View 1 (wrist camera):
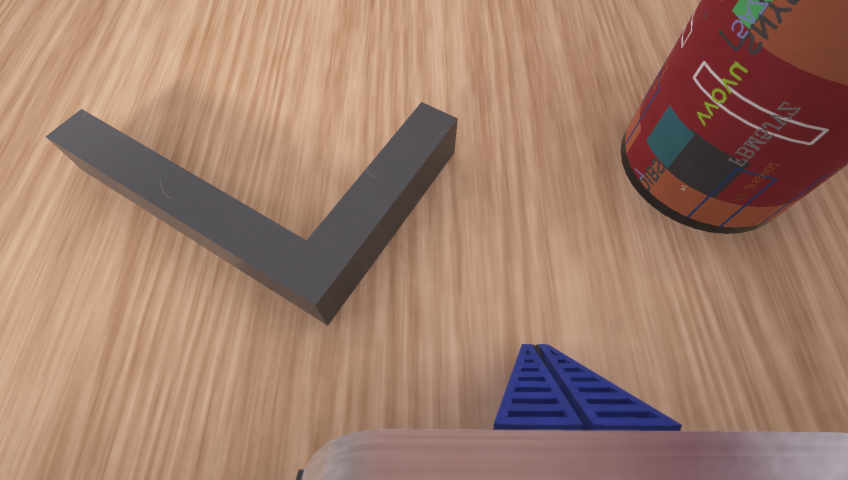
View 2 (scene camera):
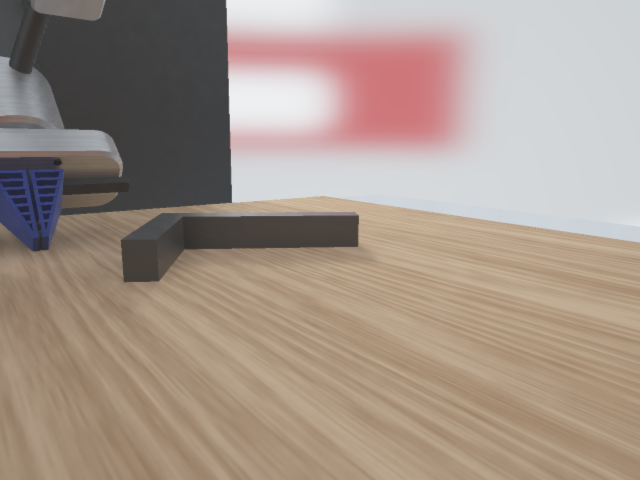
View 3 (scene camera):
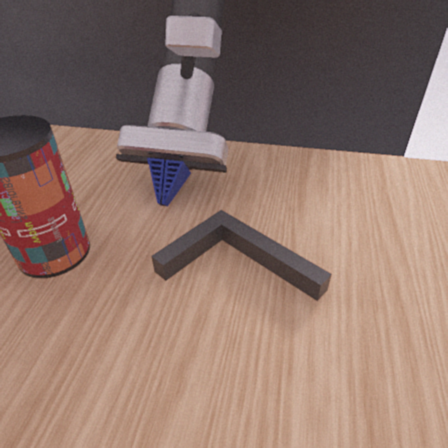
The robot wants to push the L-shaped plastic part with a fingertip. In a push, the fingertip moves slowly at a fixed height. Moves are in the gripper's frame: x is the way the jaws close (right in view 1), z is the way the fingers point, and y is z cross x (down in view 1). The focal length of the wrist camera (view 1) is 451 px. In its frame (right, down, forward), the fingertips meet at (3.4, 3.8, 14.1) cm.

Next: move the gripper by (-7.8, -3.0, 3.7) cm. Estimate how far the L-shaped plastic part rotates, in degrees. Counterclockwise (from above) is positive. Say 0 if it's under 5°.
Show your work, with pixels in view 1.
The push goes from (532, 359) to (305, 225).
In view 1, it goes mostly left.
The center of mass is at (268, 203). Projected to the push's height, it's at (271, 209).
The push's line passes through the center of mass.
Pushing left, through the center of mass, slides it with almost no turn.
Answer: 0

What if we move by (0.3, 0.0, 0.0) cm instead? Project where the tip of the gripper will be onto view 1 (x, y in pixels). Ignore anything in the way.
(543, 359)

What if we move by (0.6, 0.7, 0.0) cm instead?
(548, 378)

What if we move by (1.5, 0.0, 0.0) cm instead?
(581, 360)
